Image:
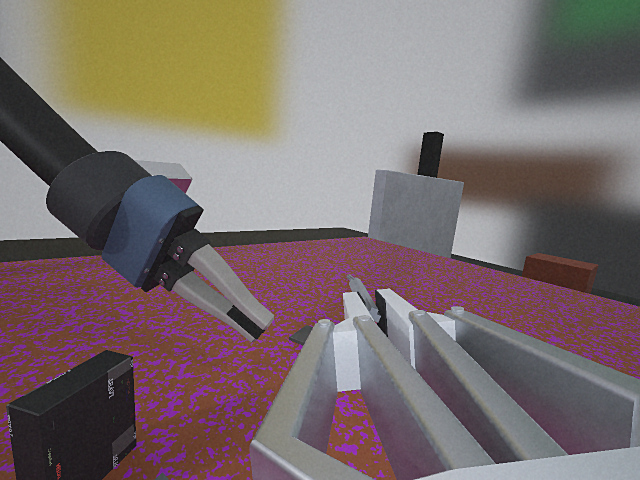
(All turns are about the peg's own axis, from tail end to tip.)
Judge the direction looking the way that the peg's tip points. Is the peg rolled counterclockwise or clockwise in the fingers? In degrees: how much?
clockwise, 27°
